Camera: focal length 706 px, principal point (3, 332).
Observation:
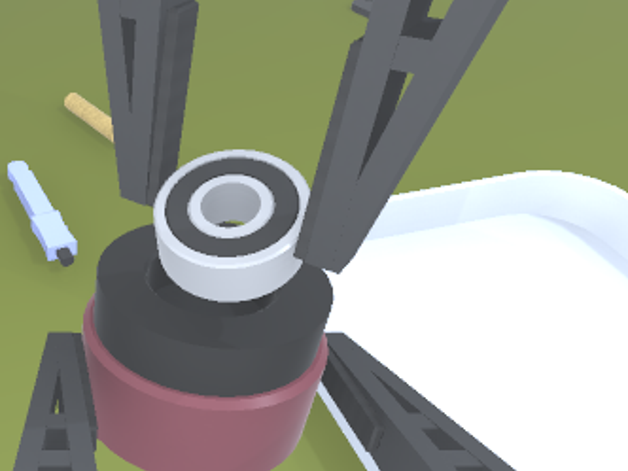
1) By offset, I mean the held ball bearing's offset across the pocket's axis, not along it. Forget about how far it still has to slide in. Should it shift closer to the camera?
No

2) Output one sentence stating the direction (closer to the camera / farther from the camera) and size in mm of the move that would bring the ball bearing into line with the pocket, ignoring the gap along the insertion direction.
Move it 7.7 mm farther from the camera.

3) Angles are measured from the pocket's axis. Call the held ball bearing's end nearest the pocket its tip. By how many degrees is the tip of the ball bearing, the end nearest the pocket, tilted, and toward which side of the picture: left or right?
7.4° to the right

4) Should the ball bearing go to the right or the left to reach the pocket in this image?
The left

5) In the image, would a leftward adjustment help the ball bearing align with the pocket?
Yes

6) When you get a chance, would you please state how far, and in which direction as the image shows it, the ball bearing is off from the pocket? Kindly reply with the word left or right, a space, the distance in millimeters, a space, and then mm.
right 1.5 mm

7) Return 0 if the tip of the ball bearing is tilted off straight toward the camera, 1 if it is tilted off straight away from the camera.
1

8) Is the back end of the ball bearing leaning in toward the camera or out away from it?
toward

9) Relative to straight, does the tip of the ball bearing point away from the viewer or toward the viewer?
away
